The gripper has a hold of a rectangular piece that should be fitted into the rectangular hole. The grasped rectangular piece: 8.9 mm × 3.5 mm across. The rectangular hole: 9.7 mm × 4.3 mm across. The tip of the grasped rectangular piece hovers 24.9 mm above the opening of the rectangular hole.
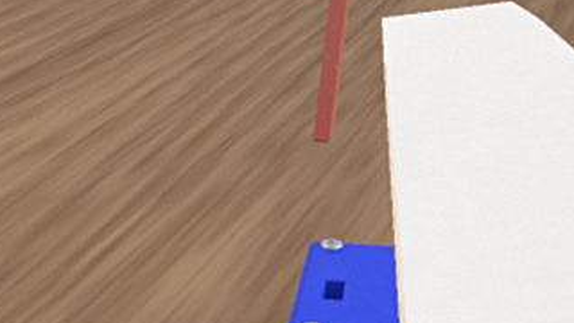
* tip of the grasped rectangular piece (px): (323, 137)
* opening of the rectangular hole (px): (333, 289)
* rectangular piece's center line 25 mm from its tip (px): (337, 22)
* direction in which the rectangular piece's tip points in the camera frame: [-0.06, 0.89, 0.45]
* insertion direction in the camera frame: [0.02, 0.87, 0.50]
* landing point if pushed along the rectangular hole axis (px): (317, 240)

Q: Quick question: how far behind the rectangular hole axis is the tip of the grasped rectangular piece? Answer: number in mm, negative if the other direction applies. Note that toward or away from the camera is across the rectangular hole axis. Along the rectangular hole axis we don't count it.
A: 25.7

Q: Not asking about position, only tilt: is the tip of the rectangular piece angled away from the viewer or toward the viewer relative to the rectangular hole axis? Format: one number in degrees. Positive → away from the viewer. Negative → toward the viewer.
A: -3.9
